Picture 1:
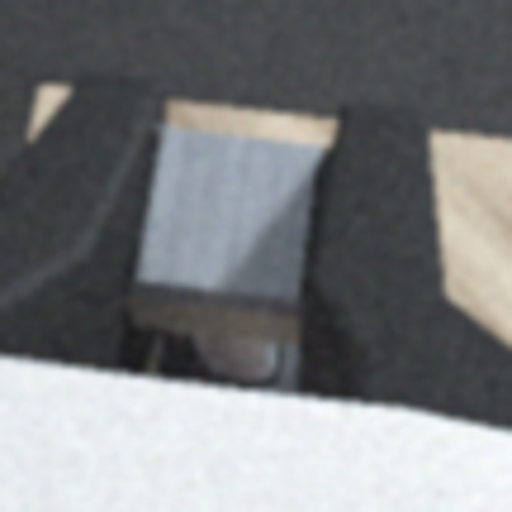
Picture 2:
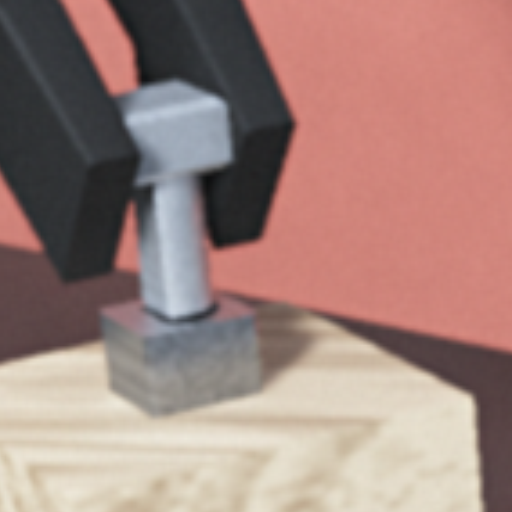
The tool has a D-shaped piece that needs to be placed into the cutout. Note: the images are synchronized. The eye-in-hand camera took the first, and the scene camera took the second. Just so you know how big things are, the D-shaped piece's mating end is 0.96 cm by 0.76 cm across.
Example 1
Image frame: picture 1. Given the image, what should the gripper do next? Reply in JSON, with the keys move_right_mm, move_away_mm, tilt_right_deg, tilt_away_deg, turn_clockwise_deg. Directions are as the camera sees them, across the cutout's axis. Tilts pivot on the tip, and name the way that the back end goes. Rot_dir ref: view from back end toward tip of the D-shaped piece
{"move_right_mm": 0.1, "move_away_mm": 0.2, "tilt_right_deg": 0, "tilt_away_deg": 0, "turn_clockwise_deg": 0}
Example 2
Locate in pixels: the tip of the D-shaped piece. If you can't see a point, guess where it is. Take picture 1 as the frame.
(247, 331)
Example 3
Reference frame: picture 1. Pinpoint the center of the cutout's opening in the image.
(248, 330)
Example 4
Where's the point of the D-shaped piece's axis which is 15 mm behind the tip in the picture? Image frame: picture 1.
(238, 274)
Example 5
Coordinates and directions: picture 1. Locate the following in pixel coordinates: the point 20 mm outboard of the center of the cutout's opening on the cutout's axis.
(234, 250)
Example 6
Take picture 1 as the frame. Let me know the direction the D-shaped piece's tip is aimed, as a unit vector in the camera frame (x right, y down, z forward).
[-0.14, 0.49, 0.86]
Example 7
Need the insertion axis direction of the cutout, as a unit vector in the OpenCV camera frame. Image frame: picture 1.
[-0.14, 0.49, 0.86]
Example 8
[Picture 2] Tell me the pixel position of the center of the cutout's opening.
(177, 311)
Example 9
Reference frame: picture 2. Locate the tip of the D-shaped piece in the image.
(176, 309)
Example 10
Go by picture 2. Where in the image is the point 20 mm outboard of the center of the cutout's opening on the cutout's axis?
(160, 157)
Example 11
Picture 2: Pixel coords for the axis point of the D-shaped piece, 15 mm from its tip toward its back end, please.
(163, 195)
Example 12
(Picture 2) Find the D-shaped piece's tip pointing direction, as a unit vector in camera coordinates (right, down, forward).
[0.11, 0.92, 0.37]
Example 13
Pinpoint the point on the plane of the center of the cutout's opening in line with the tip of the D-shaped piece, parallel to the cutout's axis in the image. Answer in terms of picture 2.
(176, 310)
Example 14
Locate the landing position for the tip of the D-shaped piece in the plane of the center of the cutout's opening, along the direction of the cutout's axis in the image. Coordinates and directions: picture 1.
(247, 332)
